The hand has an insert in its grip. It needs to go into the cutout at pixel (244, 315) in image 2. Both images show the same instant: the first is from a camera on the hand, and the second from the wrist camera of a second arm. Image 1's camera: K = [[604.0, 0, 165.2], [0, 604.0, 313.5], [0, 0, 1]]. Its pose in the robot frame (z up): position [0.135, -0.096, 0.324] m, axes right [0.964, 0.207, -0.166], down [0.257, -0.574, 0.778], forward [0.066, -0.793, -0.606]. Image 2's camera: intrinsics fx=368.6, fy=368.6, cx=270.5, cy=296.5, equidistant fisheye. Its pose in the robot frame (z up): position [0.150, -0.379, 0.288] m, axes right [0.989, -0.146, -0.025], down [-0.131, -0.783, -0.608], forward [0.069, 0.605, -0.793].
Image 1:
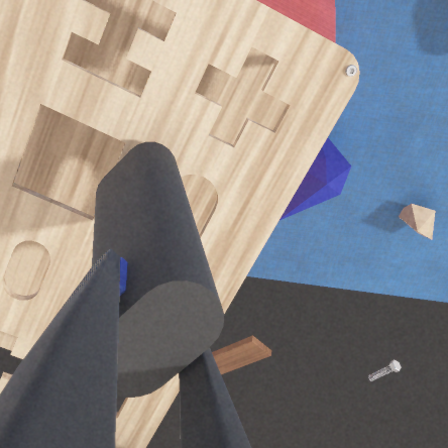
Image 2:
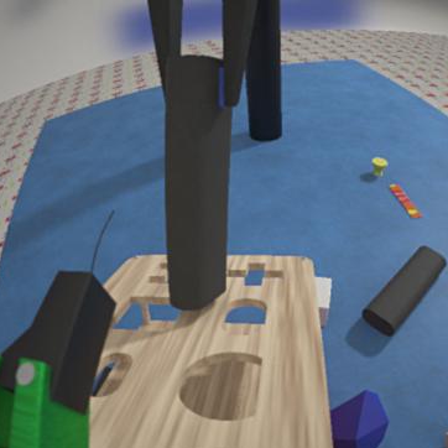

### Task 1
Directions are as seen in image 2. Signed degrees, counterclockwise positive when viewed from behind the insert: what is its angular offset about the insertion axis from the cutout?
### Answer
-20.7

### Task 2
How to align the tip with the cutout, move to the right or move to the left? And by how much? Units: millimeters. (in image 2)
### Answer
right, 23 mm

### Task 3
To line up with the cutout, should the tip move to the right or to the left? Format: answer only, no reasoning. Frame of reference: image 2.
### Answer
right

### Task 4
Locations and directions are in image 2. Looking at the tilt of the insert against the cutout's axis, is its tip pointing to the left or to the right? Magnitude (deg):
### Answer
left, 4.0 deg

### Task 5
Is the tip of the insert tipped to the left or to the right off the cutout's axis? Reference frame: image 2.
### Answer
left

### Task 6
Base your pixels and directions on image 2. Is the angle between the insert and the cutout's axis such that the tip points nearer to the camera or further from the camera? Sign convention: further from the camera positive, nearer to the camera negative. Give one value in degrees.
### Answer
0.9

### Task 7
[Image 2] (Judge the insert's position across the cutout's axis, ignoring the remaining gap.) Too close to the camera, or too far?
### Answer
Too far.

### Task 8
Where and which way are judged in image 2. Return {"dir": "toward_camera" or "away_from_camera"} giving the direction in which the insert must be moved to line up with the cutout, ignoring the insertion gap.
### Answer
{"dir": "toward_camera"}
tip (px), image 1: (136, 182)
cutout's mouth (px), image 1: (183, 216)
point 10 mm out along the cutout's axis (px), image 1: (184, 224)
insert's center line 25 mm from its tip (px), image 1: (138, 205)
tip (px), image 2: (198, 294)
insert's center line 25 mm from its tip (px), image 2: (197, 249)
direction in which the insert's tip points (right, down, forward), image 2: [-0.07, 0.88, 0.46]
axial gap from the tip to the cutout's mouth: 8 mm
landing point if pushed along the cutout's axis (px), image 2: (200, 307)
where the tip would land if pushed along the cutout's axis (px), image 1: (136, 176)

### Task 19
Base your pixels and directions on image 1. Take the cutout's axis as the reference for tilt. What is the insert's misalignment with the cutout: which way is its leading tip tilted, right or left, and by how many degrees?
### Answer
Left, 3.6 degrees

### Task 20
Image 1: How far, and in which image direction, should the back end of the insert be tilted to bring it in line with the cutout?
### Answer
3.6° to the left
